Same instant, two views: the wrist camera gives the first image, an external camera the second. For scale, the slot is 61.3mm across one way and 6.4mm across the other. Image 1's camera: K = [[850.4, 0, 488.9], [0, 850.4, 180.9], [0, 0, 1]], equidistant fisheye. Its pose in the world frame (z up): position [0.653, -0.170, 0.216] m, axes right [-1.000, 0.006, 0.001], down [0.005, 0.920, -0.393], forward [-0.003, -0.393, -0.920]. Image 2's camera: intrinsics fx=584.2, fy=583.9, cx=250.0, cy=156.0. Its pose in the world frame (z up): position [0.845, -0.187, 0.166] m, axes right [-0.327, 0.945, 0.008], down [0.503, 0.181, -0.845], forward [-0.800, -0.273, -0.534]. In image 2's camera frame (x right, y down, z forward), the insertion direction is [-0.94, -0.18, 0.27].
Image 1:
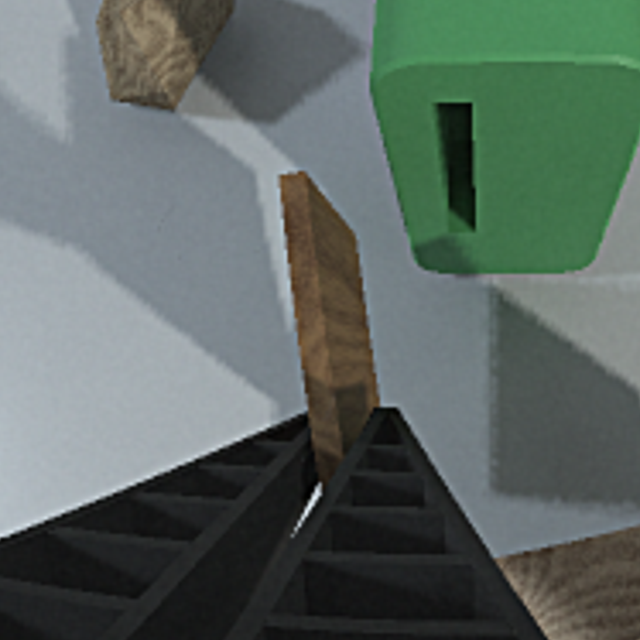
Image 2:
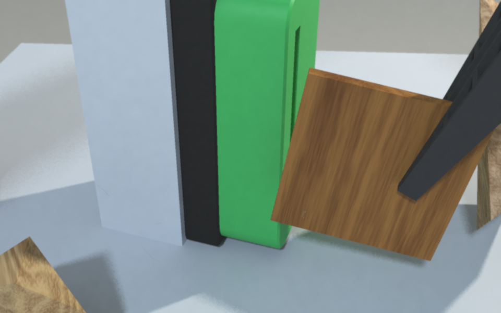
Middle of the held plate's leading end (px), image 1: (323, 209)
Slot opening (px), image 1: (457, 179)
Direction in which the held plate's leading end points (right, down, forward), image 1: [-0.16, -0.96, 0.23]
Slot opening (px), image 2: (293, 108)
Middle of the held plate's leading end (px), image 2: (288, 149)
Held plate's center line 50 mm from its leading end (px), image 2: (436, 186)
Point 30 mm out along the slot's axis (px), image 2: (375, 121)
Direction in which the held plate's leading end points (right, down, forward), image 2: [-0.97, -0.24, 0.05]
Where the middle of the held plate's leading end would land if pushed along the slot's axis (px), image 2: (272, 146)
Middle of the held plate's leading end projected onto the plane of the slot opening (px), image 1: (325, 183)

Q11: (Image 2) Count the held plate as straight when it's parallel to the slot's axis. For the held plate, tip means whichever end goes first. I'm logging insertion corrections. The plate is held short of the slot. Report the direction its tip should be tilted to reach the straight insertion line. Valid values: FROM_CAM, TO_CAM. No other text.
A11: FROM_CAM

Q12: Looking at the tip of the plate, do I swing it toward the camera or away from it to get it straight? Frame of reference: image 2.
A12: Away

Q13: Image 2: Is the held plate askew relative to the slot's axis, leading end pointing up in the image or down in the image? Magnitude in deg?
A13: Up, 4°

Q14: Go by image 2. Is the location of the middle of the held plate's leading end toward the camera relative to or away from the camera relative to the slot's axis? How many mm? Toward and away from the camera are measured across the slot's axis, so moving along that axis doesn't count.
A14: Toward, 21.5 mm

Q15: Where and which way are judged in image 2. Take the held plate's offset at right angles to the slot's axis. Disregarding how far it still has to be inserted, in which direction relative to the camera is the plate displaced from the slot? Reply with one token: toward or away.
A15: toward

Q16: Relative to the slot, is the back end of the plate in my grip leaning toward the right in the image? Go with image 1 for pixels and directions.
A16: Yes
